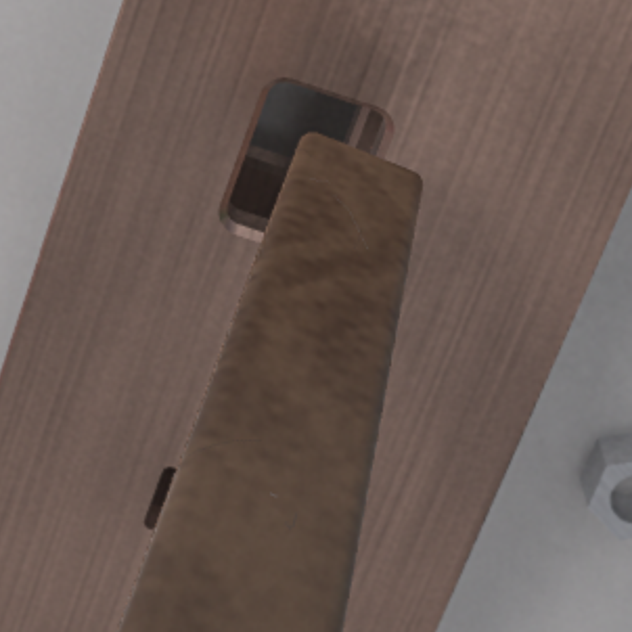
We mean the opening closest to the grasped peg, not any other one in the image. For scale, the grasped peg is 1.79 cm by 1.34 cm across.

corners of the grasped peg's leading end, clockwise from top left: (308, 131), (421, 176), (366, 306), (258, 262)
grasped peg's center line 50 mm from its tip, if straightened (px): (357, 557)
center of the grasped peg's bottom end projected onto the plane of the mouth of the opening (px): (334, 152)
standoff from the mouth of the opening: 16.9 mm
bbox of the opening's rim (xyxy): [221, 80, 391, 259]
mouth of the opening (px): (305, 171)
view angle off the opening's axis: 25 degrees
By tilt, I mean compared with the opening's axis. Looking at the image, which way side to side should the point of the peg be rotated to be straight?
Left
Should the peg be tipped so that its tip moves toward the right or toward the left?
Its tip should move toward the left.
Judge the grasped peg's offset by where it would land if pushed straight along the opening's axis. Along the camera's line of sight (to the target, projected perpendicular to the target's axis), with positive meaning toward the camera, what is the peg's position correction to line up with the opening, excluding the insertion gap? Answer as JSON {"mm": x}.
{"mm": -2.3}
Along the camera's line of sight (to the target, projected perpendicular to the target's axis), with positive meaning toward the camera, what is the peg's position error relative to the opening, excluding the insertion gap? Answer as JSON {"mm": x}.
{"mm": 2.3}
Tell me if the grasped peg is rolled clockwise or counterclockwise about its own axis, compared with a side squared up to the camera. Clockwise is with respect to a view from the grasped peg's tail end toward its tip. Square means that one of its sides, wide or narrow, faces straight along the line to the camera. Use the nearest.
clockwise
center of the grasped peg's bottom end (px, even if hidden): (338, 220)
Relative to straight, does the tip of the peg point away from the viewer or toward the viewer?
toward
